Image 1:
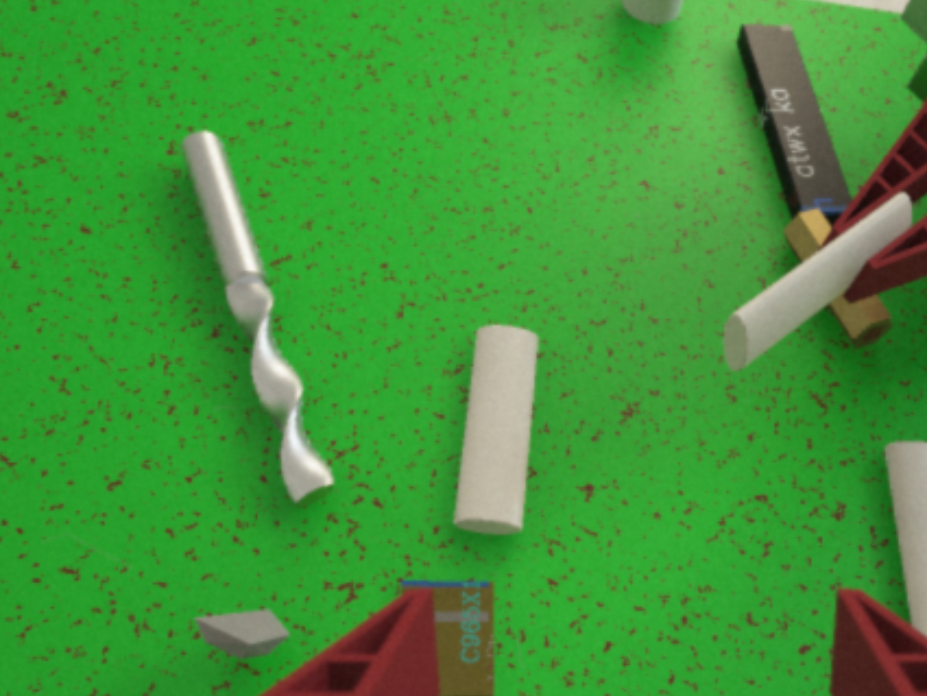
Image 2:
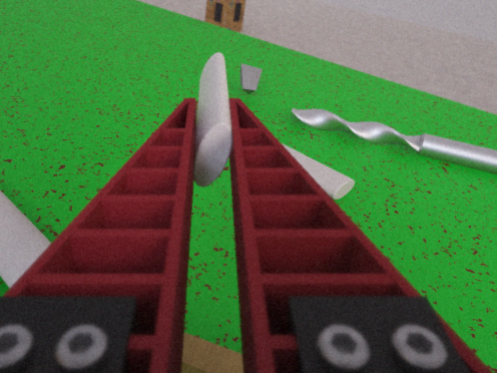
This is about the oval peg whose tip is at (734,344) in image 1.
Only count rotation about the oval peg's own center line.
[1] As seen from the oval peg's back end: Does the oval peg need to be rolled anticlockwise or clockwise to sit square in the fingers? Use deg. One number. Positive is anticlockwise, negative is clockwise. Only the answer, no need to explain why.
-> 19

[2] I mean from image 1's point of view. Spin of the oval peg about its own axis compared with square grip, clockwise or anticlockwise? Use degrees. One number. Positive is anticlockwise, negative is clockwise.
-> 19

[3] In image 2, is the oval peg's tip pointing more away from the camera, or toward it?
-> away
